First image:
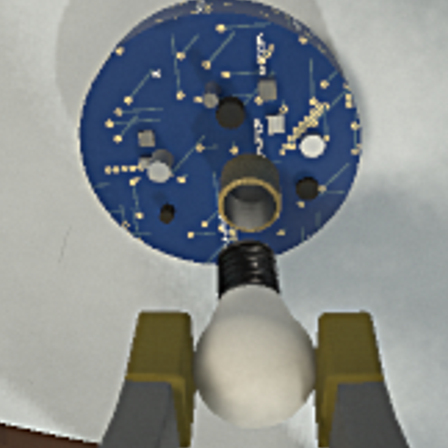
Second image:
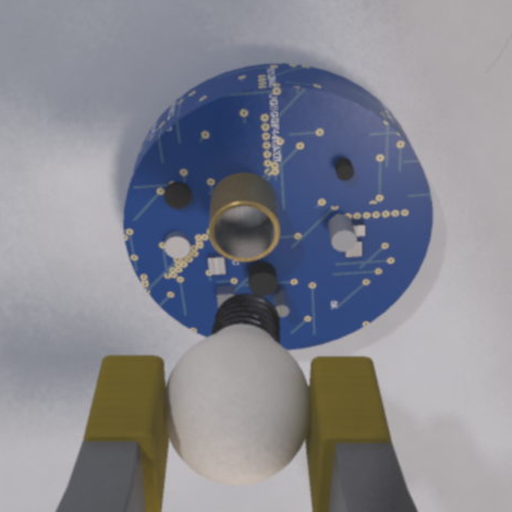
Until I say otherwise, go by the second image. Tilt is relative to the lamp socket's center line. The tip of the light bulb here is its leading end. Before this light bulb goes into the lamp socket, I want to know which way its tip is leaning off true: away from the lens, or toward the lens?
Away from the lens
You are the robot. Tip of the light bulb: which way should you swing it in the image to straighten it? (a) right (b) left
b
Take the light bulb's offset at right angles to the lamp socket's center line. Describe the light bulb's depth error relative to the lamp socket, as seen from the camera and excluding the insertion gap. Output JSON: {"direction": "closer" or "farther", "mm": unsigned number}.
{"direction": "farther", "mm": 3.8}
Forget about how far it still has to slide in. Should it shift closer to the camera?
Yes
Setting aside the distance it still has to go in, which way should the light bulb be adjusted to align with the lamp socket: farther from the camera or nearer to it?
Nearer
